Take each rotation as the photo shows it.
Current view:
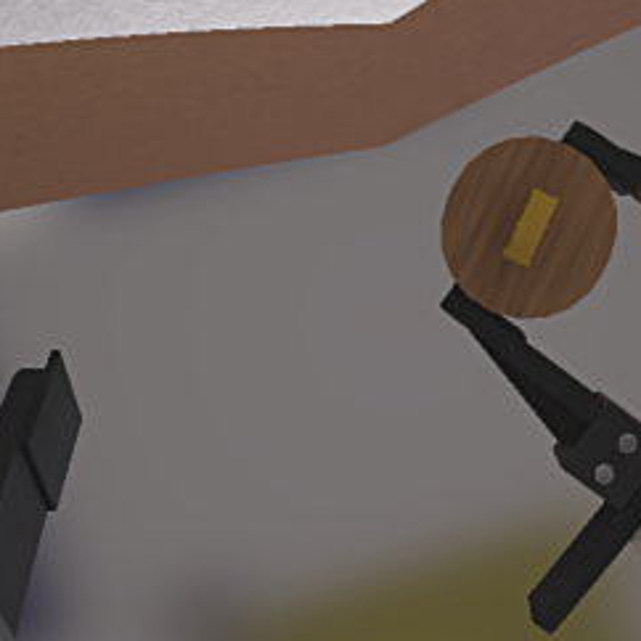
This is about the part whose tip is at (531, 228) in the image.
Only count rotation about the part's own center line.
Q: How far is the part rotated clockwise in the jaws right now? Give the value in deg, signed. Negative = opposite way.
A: -12
